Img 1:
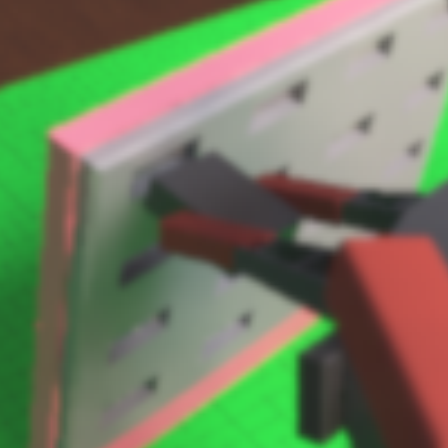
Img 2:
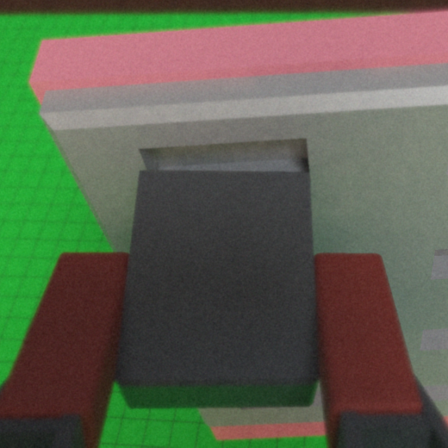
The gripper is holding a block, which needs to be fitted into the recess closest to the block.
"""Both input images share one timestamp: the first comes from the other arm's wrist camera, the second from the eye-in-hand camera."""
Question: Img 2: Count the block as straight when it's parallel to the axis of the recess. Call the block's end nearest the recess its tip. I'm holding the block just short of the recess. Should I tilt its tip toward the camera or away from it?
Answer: Away from the camera.

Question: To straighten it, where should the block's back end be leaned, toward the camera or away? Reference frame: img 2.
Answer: It should be leaned toward the camera.

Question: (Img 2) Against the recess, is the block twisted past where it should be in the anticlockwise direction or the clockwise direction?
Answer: clockwise

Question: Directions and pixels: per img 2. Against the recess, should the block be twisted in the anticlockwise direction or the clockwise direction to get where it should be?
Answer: anticlockwise
